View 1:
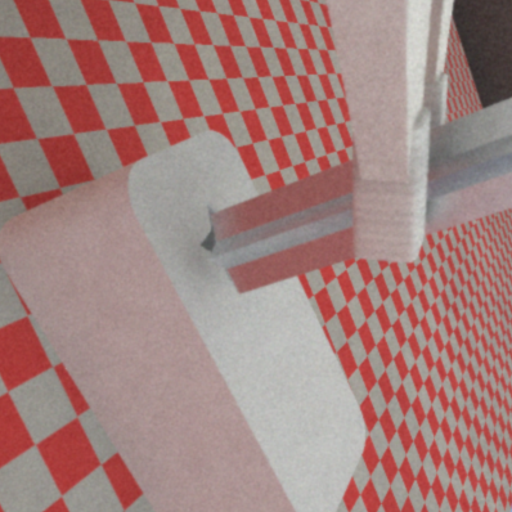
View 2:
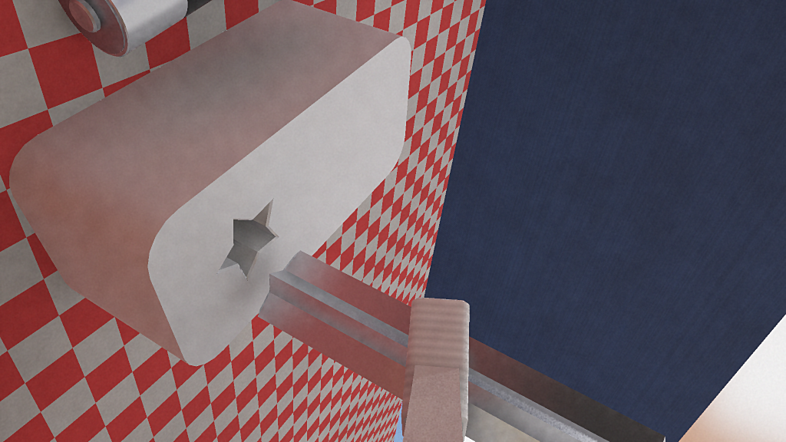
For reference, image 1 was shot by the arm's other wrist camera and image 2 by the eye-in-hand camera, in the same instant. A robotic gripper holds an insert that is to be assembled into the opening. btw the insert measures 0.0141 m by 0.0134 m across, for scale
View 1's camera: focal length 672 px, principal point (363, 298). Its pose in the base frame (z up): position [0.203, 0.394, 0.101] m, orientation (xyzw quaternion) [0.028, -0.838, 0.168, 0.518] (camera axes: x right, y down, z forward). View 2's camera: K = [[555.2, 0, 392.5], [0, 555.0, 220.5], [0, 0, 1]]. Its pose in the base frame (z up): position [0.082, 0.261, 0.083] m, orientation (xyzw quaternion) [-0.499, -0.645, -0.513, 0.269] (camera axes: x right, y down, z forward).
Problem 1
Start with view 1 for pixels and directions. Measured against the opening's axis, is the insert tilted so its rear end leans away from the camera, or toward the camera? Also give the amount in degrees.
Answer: 0 degrees
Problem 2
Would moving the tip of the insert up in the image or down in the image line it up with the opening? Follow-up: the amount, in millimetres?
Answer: Up, 2 mm
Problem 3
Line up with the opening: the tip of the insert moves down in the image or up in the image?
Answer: Up
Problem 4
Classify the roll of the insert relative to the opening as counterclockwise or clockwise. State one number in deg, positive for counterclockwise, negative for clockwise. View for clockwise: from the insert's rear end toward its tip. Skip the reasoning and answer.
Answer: +5
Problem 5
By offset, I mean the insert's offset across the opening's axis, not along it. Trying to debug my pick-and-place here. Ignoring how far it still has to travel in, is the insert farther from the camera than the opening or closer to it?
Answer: Closer
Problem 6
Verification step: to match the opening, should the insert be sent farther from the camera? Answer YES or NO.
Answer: YES
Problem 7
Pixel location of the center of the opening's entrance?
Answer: (227, 242)
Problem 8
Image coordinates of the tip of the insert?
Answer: (229, 253)
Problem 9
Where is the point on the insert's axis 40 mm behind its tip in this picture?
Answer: (448, 176)
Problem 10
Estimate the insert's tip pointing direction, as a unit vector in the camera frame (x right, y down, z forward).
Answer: [-0.88, 0.25, 0.41]
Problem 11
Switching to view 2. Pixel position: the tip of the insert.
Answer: (280, 285)
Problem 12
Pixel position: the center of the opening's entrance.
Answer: (251, 242)
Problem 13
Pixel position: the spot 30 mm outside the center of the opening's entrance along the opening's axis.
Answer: (397, 318)
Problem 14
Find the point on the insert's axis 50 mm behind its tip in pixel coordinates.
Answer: (534, 422)
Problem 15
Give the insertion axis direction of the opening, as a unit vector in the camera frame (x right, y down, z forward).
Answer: [-0.86, -0.39, 0.33]
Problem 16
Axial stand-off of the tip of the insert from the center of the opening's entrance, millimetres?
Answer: 5 mm
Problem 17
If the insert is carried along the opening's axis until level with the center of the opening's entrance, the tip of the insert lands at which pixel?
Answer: (258, 273)
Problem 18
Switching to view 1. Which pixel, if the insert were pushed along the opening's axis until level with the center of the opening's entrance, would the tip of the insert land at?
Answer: (205, 262)
